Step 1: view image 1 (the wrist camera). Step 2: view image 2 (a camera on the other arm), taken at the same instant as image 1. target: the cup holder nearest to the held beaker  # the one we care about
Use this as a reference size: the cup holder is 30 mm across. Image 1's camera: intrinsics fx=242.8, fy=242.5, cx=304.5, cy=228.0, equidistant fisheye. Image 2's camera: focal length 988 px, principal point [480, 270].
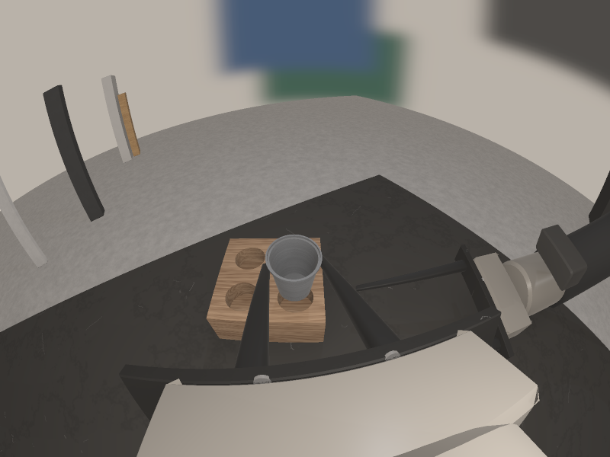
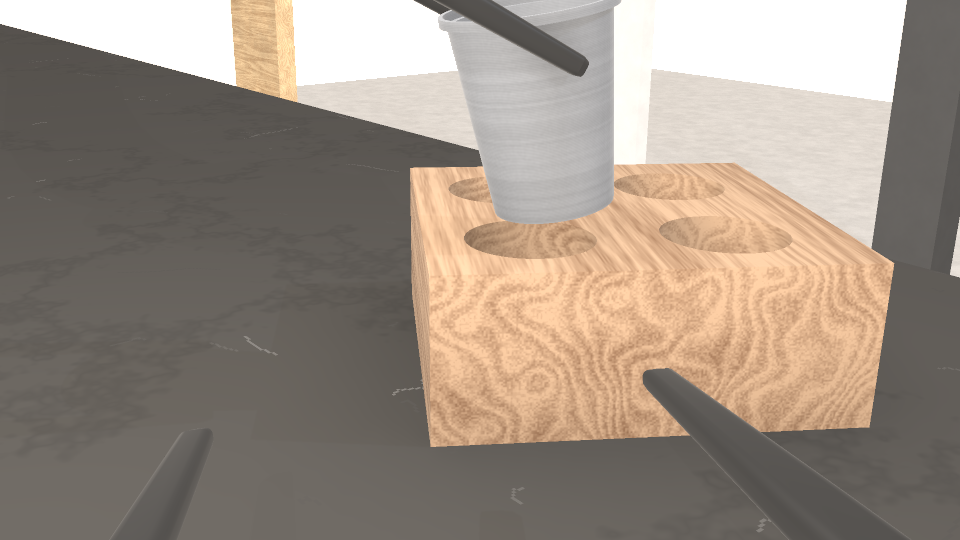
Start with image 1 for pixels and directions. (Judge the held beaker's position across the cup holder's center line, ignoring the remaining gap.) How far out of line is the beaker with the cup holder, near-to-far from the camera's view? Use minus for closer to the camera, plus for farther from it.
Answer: +5.3 mm
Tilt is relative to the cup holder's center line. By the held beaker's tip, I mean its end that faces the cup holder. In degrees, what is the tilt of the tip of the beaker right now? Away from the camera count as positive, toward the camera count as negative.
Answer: +9°
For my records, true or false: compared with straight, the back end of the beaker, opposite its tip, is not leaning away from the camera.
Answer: True
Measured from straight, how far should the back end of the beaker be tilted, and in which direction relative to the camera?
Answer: 9°, away from the camera
